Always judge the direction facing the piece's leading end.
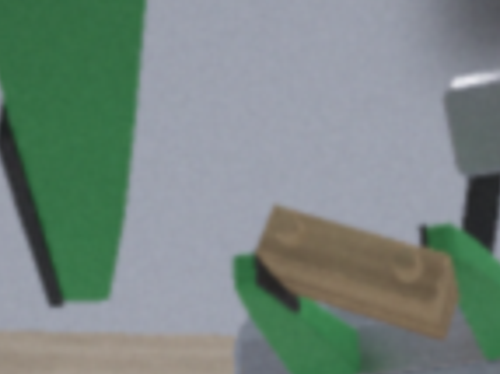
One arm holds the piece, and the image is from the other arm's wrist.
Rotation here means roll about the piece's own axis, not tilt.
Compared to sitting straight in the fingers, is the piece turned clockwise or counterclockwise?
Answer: Clockwise
